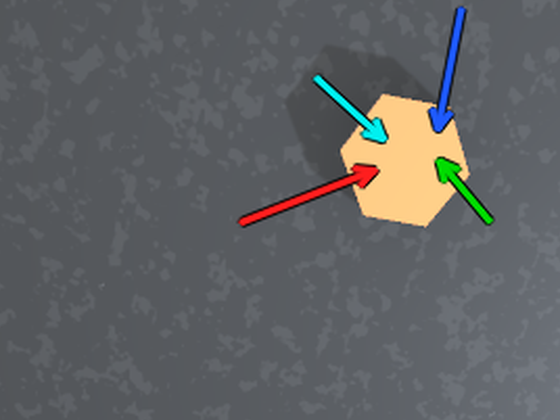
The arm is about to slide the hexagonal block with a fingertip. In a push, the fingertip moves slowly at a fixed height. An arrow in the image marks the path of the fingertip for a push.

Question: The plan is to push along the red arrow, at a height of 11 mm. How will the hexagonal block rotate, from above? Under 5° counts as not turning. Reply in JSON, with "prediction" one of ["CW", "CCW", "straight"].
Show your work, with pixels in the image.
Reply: The push goes from [242, 222] to [374, 170].
In the image, it goes mostly right.
The center of mass is at [404, 160].
The push's line passes through the center of mass.
Pushing right, through the center of mass, slides it with almost no turn.
Answer: {"prediction": "straight"}
